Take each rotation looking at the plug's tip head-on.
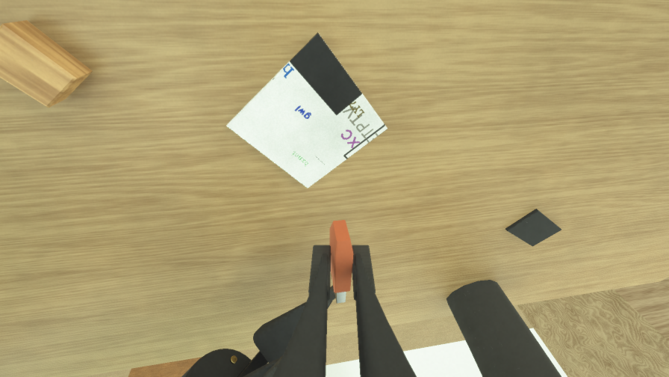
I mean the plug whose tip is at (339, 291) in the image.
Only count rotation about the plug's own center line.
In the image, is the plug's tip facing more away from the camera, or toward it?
Away

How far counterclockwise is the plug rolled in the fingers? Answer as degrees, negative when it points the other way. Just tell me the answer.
-9
